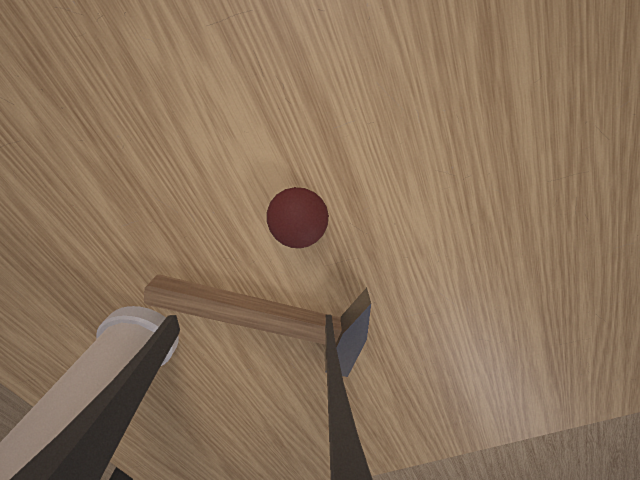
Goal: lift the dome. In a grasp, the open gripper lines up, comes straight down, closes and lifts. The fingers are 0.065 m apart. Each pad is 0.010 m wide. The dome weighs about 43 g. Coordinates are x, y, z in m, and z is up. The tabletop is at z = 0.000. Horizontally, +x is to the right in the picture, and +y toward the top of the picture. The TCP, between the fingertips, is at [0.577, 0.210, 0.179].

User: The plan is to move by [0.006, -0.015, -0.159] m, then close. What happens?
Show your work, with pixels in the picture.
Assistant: Open fingertips: [260, 220] and [326, 220]
Their height above the table: 0.021 m
Way in: clear.
The fingers overlap it by 0.012 m from their tips.
They meet a corner or a slope.
That's too steep for friction to hold.
Answer: It slips out of the fingers as they lift.

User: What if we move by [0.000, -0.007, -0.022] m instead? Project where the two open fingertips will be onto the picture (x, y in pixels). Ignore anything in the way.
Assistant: [200, 303] and [323, 302]

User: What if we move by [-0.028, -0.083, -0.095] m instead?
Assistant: [214, 319] and [289, 319]
